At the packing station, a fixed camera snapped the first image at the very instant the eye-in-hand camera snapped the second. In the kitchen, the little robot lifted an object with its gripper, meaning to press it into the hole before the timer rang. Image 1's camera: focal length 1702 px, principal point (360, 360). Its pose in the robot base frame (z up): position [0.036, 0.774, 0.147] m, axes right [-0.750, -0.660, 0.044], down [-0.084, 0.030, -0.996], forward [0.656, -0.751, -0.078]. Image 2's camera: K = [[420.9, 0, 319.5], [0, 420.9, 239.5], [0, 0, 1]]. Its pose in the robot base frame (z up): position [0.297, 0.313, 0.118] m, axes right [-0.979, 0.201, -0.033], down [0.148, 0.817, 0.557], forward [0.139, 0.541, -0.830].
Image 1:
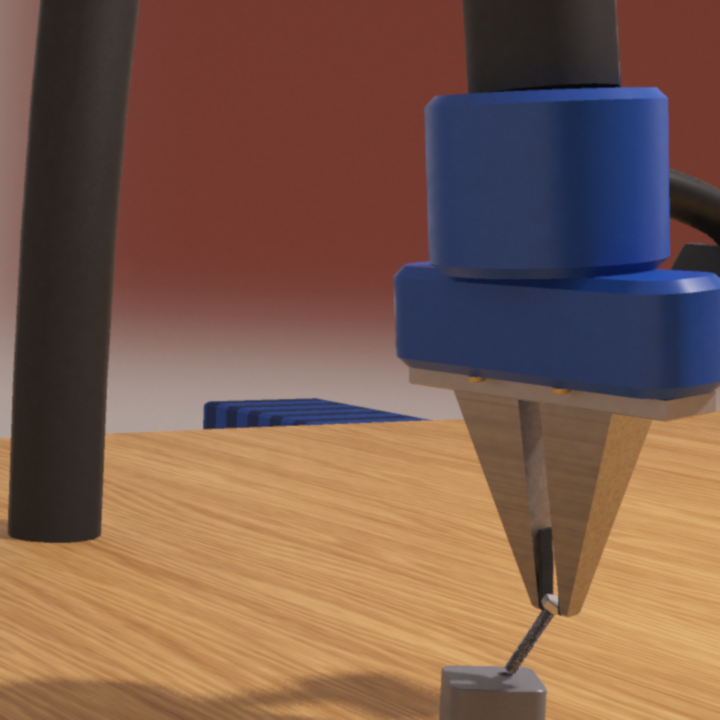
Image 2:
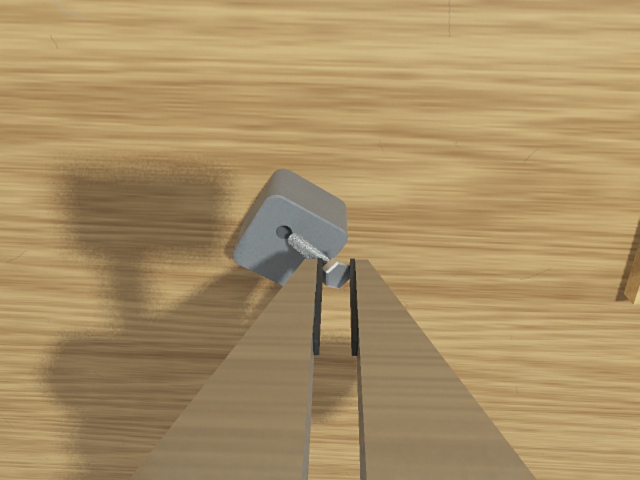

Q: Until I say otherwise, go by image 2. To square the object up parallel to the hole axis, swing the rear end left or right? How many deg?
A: 25° left
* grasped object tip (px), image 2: (294, 239)
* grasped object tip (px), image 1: (509, 670)
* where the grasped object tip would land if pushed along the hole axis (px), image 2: (294, 235)
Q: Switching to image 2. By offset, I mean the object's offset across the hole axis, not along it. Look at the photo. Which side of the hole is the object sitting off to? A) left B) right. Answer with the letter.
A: B
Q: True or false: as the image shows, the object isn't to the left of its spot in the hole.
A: True
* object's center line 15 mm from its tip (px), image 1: (536, 630)
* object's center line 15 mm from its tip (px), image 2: (317, 258)
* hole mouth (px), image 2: (284, 232)
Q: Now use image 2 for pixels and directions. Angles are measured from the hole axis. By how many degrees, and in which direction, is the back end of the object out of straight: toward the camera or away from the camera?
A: 18°, toward the camera
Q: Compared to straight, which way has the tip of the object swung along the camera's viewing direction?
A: Away from the camera
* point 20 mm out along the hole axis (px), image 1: (508, 607)
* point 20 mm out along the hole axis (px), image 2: (275, 276)
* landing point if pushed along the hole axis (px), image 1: (509, 677)
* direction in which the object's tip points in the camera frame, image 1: [-0.48, 0.82, 0.32]
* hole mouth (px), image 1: (505, 674)
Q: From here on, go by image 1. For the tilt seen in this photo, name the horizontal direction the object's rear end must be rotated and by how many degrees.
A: Left, 28°
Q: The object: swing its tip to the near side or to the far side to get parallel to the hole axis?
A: near side
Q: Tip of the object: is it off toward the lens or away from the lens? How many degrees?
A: Away from the lens, 14°
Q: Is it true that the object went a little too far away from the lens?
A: No
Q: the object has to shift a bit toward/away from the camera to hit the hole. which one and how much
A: away, 2.9 mm
